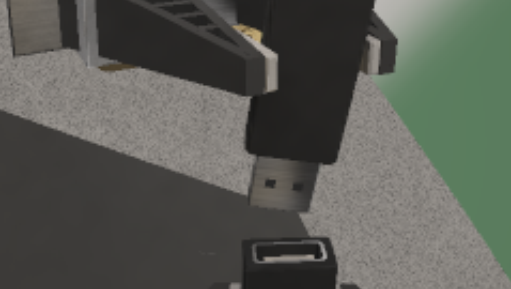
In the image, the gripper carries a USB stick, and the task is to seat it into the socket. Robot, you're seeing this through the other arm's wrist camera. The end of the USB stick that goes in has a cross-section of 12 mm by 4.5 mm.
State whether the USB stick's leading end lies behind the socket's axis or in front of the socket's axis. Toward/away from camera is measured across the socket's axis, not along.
behind
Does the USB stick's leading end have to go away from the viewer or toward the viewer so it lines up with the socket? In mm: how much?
6.1 mm toward
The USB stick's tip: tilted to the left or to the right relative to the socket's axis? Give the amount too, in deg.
8 degrees left
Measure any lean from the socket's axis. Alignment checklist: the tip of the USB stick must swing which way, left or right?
right
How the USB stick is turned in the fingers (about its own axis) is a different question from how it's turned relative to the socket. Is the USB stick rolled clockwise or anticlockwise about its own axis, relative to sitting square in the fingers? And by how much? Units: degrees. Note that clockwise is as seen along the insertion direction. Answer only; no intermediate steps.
24 degrees clockwise
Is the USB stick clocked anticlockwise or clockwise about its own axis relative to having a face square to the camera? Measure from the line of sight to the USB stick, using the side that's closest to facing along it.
anticlockwise
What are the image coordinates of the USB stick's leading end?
[277, 204]
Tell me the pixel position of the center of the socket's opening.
[289, 252]
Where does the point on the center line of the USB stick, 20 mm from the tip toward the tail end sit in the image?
[297, 111]
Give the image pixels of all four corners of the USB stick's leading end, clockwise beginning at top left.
[247, 194], [306, 201], [309, 214], [247, 206]
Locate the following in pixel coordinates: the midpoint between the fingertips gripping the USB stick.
[326, 66]
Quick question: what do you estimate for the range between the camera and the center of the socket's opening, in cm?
12.3 cm
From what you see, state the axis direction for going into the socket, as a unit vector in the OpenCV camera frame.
[-0.02, 0.89, 0.45]
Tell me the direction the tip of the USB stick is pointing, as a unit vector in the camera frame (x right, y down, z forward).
[-0.16, 0.88, 0.45]
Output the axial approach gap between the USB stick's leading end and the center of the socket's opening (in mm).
6.9
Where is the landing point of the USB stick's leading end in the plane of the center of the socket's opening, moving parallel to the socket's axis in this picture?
[276, 233]
